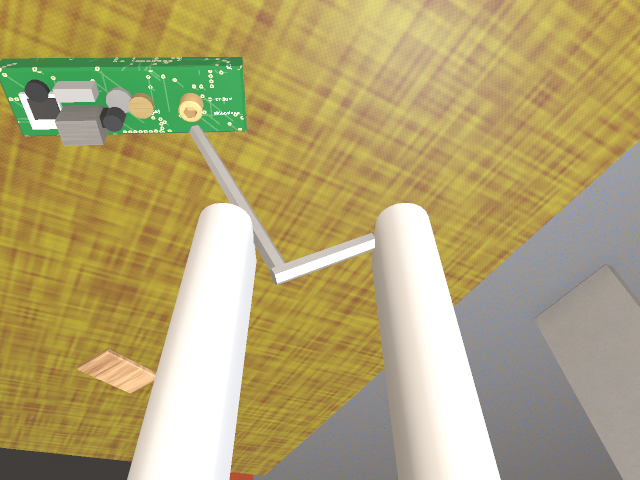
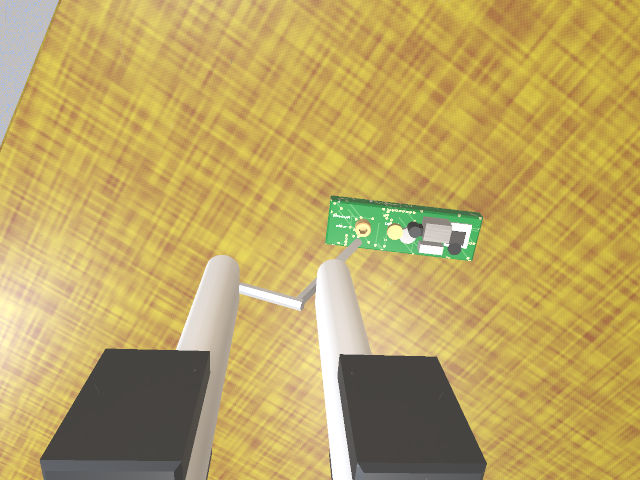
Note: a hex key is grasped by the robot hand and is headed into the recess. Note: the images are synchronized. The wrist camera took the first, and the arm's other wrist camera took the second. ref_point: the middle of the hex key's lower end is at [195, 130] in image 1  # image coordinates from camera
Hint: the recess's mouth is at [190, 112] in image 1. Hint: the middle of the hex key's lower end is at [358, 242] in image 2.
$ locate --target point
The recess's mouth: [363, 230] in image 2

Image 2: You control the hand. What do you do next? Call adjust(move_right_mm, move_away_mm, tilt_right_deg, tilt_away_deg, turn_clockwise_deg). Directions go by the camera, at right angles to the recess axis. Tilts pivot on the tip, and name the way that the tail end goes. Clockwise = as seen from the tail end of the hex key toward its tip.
adjust(2.5, -0.3, 20, 4, 2)
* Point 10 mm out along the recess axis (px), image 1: [187, 130]
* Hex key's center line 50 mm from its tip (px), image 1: [267, 249]
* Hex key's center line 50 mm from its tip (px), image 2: [307, 293]
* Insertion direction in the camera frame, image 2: [0.06, -0.37, 0.93]
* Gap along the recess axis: 12 mm
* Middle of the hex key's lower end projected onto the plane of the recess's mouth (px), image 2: [357, 231]
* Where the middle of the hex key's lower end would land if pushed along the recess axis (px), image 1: [198, 109]
